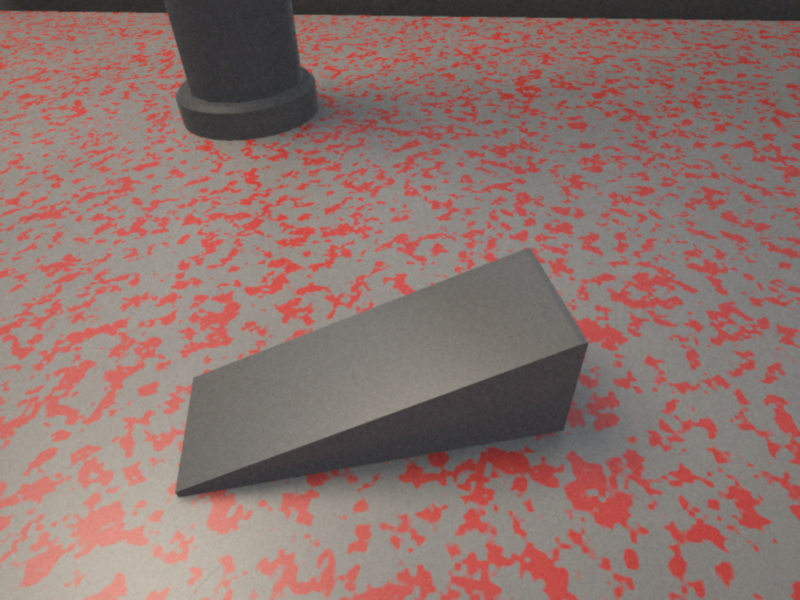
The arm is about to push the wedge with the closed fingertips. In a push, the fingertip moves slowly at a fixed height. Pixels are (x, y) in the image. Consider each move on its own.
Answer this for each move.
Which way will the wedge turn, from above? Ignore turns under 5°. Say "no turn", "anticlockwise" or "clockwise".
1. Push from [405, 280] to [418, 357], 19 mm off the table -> no turn
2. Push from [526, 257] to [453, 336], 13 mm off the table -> clockwise
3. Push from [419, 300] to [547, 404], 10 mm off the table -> clockwise
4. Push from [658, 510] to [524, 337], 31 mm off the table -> anticlockwise
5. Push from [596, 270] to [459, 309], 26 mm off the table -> anticlockwise
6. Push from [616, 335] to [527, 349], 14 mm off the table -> no turn
